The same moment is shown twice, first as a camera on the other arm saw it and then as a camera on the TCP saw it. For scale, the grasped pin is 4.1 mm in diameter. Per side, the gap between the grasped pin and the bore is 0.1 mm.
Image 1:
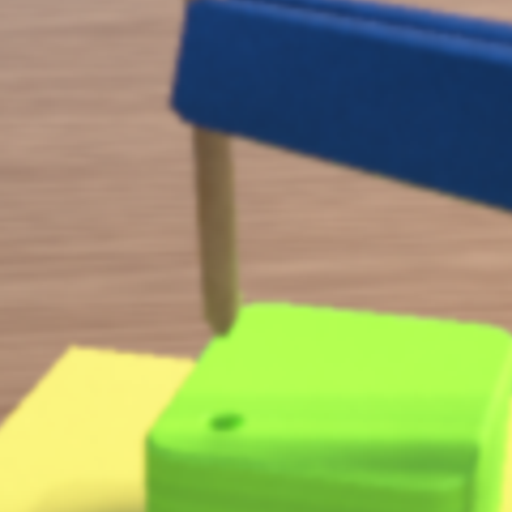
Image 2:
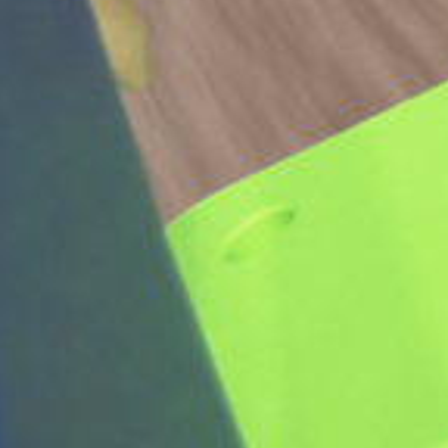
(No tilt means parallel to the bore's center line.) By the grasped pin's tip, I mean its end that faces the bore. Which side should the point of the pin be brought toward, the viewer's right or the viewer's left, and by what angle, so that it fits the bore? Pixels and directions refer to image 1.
The viewer's left, 2.9°
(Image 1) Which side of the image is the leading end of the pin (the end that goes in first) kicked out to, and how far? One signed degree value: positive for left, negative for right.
-2.9°
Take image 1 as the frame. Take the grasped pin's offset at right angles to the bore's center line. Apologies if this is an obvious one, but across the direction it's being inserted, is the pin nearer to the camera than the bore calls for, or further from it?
nearer
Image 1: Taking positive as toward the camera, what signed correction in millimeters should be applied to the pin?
-0.7 mm
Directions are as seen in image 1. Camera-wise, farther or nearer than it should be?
Nearer
